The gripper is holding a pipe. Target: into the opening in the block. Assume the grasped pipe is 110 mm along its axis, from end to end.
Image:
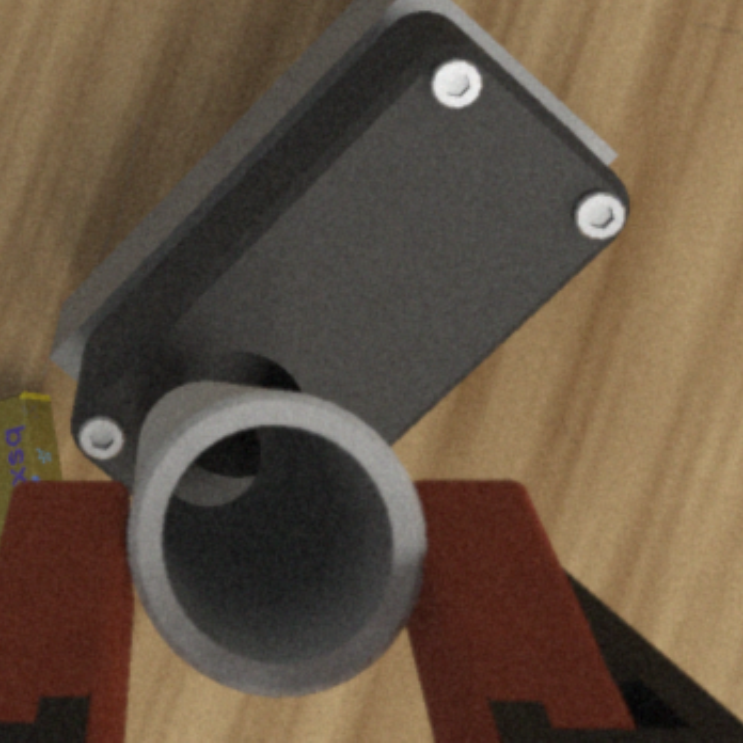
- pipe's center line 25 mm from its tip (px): (215, 462)
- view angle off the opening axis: 25.9°
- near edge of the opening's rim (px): (234, 351)
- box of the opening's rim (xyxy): [168, 351, 306, 477]

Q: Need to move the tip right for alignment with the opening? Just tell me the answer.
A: yes

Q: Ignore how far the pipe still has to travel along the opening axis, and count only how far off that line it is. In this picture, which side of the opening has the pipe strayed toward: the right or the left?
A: It has strayed toward the left.
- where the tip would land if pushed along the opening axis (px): (206, 428)
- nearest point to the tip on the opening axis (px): (238, 437)
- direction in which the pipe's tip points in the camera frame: [0.04, 0.17, 0.98]

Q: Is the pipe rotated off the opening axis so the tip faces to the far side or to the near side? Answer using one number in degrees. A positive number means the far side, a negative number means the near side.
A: 24.2

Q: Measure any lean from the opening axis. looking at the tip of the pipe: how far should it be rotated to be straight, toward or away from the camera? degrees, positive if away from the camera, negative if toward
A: -24.2°

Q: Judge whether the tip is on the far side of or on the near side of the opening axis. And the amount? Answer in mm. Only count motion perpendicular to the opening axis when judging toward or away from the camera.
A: 2 mm to the far side

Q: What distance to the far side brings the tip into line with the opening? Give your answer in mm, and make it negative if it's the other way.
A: -2
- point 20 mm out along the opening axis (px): (241, 482)

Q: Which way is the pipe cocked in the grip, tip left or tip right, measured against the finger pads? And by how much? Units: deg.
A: 2.4° left
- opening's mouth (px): (237, 415)

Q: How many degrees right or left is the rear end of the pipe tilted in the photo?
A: 2.9° right.

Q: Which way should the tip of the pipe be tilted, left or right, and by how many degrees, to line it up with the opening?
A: Right, 2.9 degrees
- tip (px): (207, 451)
